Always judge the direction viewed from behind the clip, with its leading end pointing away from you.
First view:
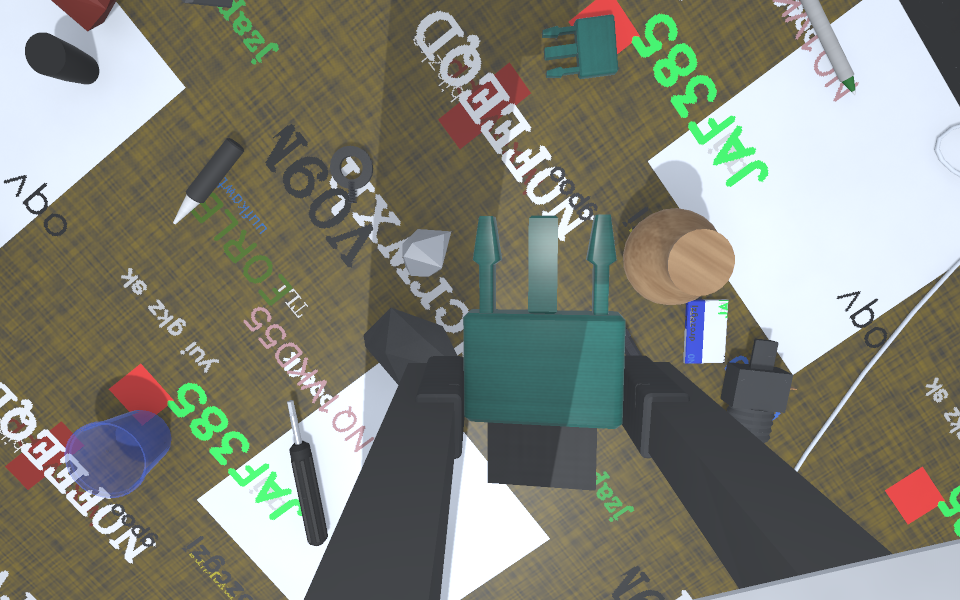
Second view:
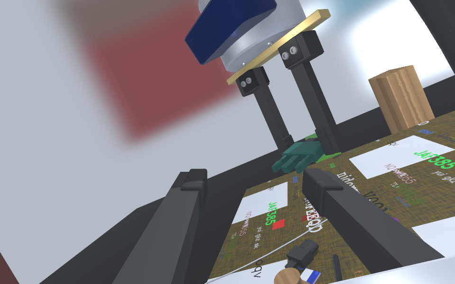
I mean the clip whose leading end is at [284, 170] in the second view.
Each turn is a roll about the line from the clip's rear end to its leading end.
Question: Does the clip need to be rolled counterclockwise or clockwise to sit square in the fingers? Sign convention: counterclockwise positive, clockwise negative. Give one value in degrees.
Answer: -9
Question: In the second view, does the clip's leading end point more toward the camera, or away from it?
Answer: Toward
